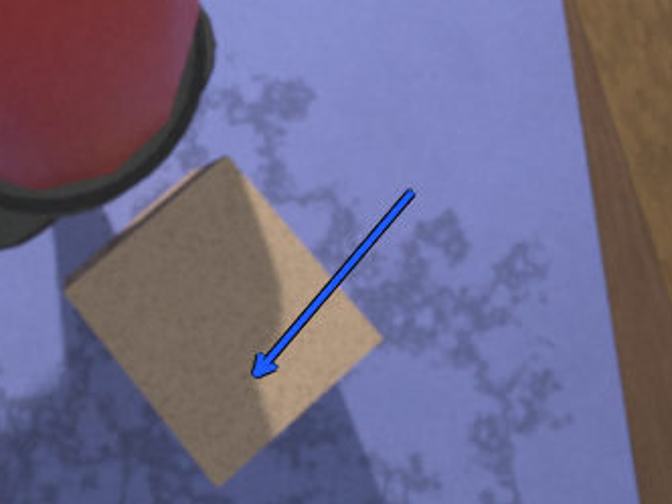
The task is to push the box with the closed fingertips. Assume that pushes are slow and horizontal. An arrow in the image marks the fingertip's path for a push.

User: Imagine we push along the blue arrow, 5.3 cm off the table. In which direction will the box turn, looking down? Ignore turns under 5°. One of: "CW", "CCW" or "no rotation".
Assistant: CW
